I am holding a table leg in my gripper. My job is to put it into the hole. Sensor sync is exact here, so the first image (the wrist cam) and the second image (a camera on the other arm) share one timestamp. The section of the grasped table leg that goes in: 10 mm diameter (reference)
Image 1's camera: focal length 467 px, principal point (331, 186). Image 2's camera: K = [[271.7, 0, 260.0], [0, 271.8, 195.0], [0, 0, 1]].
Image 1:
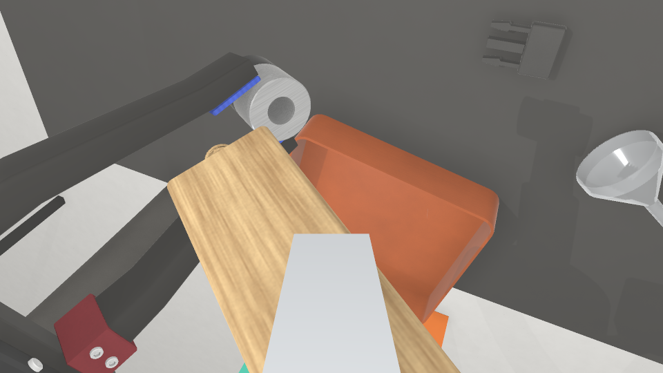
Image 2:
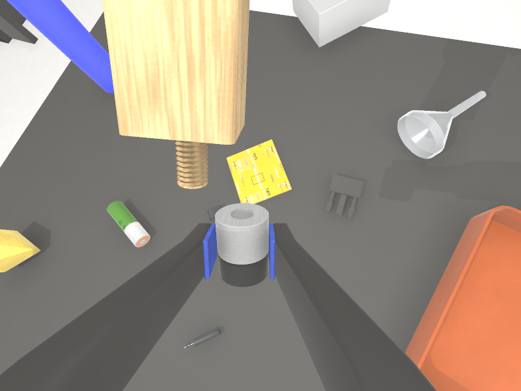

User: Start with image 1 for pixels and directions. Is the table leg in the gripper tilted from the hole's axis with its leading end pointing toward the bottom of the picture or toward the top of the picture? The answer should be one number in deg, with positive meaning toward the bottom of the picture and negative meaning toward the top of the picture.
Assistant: -6

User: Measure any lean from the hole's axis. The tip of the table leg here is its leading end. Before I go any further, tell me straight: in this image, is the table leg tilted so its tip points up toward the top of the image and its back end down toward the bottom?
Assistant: Yes

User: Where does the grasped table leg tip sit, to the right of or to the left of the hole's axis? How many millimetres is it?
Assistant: Left, 31 mm

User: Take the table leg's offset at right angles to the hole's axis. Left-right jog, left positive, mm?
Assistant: -31 mm
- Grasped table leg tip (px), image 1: (220, 157)
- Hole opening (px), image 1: (281, 110)
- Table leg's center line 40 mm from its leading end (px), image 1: (271, 240)
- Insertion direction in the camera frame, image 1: [-0.48, -0.47, 0.74]
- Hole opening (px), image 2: (242, 213)
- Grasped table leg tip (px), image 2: (192, 183)
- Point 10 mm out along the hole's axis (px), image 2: (241, 193)
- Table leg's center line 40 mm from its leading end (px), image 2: (188, 44)
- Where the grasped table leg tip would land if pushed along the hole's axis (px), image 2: (200, 248)
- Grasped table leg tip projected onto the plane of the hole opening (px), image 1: (197, 126)
